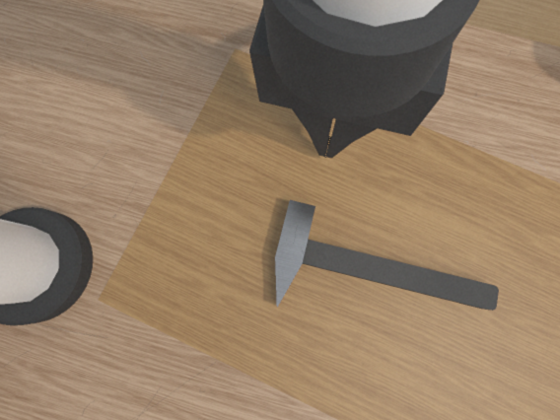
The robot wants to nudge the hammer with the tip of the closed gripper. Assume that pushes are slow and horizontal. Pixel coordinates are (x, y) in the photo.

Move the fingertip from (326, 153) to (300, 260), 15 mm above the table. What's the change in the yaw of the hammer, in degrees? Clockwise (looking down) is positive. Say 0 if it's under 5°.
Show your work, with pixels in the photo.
In the photo, it goes mostly down.
The center of mass is at (304, 248).
The push's line passes through the center of mass.
Pushing down, through the center of mass, slides it with almost no turn.
Answer: 0
